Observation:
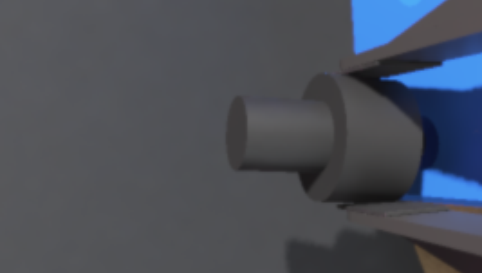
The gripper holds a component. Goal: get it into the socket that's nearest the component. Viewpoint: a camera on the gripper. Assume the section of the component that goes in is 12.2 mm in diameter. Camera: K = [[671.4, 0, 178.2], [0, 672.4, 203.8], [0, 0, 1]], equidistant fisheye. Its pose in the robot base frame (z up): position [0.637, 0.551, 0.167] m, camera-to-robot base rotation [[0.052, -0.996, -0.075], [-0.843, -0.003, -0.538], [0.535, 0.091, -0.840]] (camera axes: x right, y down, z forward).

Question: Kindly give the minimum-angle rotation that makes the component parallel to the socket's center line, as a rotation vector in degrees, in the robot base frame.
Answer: [9, 1, 3]
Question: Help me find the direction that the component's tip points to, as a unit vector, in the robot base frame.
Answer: [0.02, -0.94, 0.35]
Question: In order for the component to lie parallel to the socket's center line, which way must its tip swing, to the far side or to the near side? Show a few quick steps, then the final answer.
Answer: If it were straight, the component would be seen about 49° from end-on
It's seen about 58° from end-on
Its tail end leans 58 - 49 = 9° to the far side, so its tip points to the near side
Final answer: Far side
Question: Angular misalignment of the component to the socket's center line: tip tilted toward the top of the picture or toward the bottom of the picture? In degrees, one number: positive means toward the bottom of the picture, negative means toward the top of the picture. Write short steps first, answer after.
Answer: Tip at (418, 143)
30 mm back along its center line: (293, 135)
If it were straight, that would be at (303, 145)
The difference has a component of 10.1 px toward the top of the picture
At about 4.98 px/mm, that's 10.1 / 4.98 = 2.0 mm
Its tail end leans asin(2.0 / 30) = 4° that way, so its tip points toward the bottom of the picture
Final answer: 4
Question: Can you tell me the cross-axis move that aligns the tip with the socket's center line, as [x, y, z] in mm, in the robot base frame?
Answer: [0.0, 0.0, 0.0]
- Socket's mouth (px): (420, 143)
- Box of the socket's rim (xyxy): [402, 115, 439, 171]
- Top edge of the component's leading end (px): (418, 128)
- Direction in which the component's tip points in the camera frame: [0.98, 0.02, 0.21]
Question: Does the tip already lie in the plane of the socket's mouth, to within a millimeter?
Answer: Yes
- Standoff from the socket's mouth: 0.6 mm
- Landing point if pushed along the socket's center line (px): (420, 143)
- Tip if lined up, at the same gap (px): (418, 143)
